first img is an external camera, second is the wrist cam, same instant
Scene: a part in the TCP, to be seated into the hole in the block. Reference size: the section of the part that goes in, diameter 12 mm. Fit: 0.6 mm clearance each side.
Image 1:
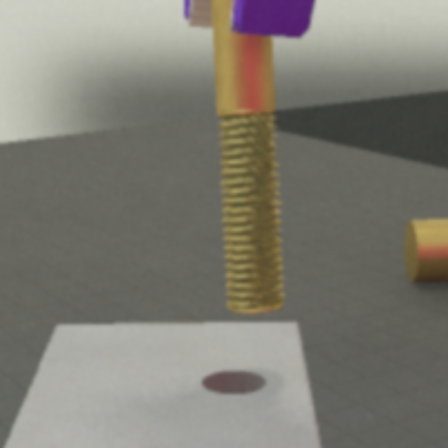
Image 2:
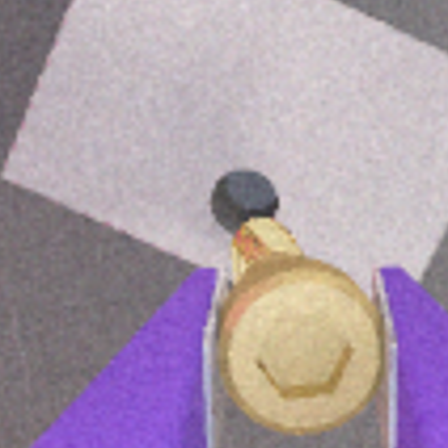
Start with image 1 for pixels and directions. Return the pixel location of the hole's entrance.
(233,382)
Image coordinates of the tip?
(255,306)
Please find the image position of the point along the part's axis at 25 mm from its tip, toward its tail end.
(249,185)
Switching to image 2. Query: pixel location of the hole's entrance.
(244,202)
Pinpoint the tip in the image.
(262,249)
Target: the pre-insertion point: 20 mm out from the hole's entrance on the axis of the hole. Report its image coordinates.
(238,214)
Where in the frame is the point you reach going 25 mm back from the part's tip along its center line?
(271,272)
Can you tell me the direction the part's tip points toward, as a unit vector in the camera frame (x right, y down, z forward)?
[-0.08, -0.20, 0.98]
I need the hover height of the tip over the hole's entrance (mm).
14
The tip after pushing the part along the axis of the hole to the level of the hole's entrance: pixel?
(265,238)
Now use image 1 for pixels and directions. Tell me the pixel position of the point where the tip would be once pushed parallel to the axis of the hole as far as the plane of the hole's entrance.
(256,370)
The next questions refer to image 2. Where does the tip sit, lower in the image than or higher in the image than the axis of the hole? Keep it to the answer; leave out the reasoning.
lower
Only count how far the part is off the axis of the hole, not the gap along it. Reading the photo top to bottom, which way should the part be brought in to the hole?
Toward the top
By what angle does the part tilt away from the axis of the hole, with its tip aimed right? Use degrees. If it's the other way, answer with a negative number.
-5
